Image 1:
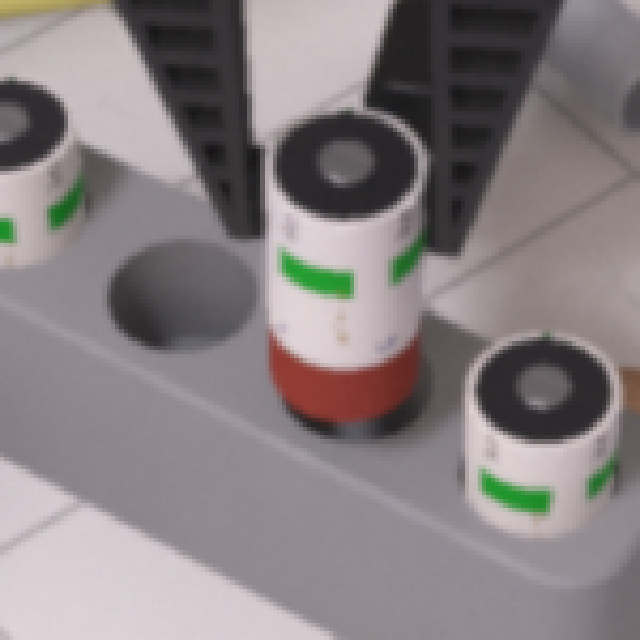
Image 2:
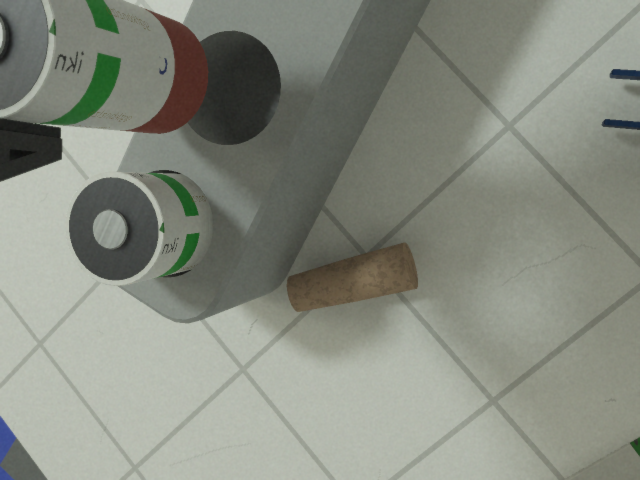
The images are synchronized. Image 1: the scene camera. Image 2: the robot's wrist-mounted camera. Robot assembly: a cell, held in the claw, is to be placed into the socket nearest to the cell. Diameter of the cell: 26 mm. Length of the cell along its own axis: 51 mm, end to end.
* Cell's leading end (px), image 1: [344, 364]
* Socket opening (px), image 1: [356, 382]
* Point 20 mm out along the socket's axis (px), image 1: [354, 307]
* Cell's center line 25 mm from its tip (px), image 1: [345, 268]
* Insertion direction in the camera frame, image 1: [0.03, 0.59, 0.80]
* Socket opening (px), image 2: [228, 88]
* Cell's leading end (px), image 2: [158, 76]
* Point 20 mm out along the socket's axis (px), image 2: [188, 76]
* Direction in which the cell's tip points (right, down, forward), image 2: [0.33, -0.10, 0.94]
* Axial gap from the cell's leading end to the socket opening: 16 mm
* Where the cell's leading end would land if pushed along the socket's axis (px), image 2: [192, 86]
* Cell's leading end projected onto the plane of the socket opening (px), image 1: [345, 424]

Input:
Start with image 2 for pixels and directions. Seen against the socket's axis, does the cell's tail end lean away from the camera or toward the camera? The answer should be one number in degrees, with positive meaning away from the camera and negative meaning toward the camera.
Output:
1

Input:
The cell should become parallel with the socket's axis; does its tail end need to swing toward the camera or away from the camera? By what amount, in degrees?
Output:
Toward, 1°

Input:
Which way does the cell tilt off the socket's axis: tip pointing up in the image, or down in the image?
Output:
Up

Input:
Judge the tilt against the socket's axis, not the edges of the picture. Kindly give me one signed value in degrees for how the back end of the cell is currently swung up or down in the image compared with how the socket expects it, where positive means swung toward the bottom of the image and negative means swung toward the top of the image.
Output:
+2°

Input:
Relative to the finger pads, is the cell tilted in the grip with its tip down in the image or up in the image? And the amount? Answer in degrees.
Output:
Up, 2°

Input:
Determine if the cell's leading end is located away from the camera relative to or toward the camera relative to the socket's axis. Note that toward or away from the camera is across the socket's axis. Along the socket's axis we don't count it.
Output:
Away

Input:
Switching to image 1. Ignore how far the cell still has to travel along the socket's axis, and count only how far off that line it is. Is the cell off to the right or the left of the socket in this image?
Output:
The left

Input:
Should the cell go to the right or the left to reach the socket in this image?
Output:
The right
